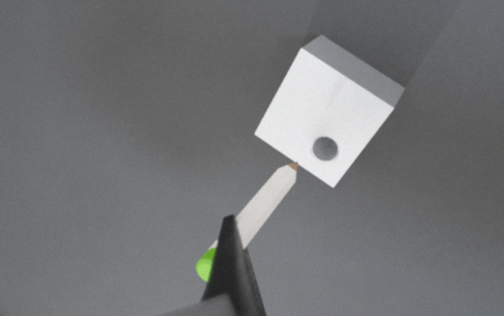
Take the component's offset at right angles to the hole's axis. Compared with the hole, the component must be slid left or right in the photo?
Right
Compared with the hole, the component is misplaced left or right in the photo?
Left
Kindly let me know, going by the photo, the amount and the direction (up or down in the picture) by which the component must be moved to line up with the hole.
Up, 3.0 mm
